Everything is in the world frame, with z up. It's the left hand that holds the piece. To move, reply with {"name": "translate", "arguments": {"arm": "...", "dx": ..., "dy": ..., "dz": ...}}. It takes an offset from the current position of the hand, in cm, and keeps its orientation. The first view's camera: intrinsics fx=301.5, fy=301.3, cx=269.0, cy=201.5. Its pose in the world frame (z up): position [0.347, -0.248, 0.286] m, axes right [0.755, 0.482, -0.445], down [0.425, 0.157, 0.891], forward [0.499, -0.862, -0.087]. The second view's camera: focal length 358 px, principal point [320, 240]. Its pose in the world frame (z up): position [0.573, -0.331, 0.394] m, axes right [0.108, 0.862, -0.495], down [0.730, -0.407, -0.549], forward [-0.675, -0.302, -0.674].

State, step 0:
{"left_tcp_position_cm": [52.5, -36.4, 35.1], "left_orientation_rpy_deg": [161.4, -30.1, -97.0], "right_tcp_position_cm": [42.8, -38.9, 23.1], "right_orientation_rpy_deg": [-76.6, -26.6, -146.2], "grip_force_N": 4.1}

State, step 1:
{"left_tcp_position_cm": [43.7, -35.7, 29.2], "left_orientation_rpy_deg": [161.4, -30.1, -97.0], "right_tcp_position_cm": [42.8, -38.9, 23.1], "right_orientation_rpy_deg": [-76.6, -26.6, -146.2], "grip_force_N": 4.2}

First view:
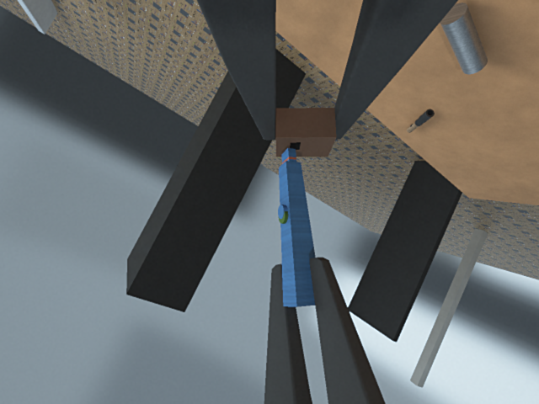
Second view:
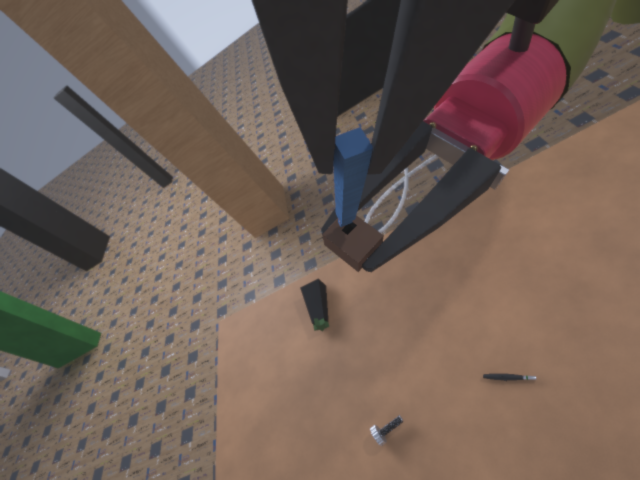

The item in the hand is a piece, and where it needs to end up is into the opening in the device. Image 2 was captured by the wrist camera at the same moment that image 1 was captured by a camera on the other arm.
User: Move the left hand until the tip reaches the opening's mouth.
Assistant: {"name": "translate", "arguments": {"arm": "left", "dx": 0.2, "dy": 0.1, "dz": -0.4}}
